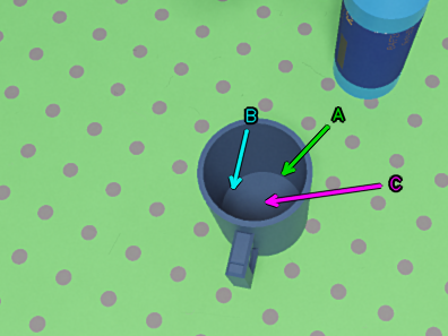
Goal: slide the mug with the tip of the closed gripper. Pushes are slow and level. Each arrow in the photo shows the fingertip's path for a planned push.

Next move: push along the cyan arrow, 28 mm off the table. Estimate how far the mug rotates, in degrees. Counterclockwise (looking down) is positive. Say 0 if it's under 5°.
39
